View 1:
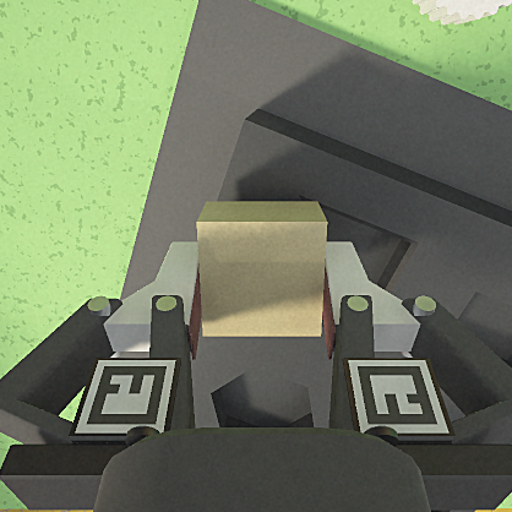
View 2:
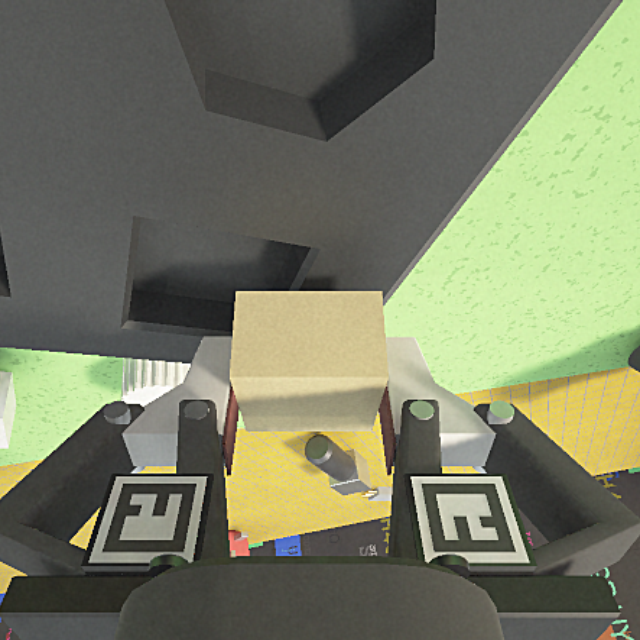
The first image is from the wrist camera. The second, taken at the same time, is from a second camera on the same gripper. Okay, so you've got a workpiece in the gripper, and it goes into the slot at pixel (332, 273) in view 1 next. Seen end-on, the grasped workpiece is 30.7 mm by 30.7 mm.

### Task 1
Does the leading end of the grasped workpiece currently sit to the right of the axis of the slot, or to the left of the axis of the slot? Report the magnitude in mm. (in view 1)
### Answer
left, 21.3 mm

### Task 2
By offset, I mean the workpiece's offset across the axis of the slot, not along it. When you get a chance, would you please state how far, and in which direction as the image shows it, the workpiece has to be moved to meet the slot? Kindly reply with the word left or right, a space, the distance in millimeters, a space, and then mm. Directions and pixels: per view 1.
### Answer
right 21.3 mm

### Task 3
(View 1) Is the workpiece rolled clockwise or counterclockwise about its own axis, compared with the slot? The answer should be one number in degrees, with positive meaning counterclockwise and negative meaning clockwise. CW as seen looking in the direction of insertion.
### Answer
21

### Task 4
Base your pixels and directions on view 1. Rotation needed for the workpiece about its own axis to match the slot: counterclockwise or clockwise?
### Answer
clockwise

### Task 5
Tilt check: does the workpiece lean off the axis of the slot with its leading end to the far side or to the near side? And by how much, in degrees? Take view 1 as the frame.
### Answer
far side, 3°

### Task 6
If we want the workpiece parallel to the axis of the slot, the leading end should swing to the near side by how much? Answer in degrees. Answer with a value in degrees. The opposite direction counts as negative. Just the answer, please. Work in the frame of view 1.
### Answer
3

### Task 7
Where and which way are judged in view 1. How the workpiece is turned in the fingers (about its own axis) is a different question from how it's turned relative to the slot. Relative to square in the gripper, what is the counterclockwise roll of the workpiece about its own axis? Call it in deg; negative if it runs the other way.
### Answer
0

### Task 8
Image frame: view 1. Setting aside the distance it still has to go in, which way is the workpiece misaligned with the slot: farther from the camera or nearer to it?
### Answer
Nearer
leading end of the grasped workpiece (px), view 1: (262, 253)
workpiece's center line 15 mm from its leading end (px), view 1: (262, 273)
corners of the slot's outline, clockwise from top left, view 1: (301, 201), (412, 245), (359, 336), (260, 298)
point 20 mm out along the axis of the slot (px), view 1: (335, 305)
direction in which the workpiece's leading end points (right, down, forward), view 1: [0.00, -0.37, 0.93]
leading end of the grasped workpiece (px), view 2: (309, 328)
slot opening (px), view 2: (213, 291)
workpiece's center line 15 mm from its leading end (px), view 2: (309, 386)
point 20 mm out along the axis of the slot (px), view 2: (215, 367)
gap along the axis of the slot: 6.8 mm
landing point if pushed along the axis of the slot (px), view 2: (306, 305)
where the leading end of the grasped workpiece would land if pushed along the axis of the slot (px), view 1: (264, 245)

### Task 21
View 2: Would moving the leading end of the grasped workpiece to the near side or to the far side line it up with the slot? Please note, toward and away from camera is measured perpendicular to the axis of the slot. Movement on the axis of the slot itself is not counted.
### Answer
near side
